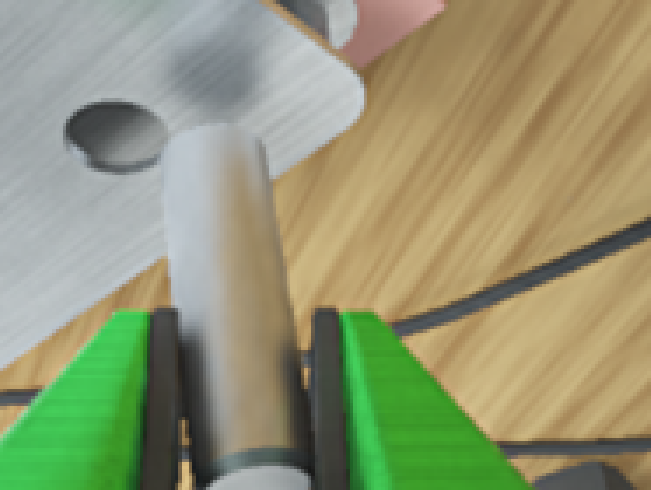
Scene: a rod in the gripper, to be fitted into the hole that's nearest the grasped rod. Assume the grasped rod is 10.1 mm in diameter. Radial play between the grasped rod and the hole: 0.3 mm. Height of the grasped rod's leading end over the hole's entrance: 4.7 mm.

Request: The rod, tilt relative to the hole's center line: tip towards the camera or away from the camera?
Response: Towards
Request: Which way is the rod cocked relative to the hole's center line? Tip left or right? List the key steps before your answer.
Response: Tip at [212, 151]
30 mm back along its center line: [251, 441]
If it were straight, that would be at [203, 432]
The difference has a component of 49.9 px right
At about 12.8 px/mm, that's 49.9 / 12.8 = 3.9 mm
Its back end leans asin(3.9 / 30) = 7° that way, so its tip points left
So: Left
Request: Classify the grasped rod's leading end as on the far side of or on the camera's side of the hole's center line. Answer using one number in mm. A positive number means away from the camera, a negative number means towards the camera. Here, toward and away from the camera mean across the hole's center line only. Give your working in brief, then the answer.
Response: Tip at [212, 151], hole at [116, 138]
Gap along the axis ≈ 4.7 mm
Pushed straight in, it lands at [213, 116]
Its miss has a component of 28.6 px towards the camera
Scale that way ≈ 7.14 px/mm
Offset = 28.6 / 7.14 = 4.0 mm
So: -4.0
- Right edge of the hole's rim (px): [170, 141]
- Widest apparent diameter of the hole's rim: 108 px
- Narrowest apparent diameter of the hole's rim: 74 px
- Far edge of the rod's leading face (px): [208, 178]
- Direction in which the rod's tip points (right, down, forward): [-0.13, -0.73, 0.67]
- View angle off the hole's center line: 46°
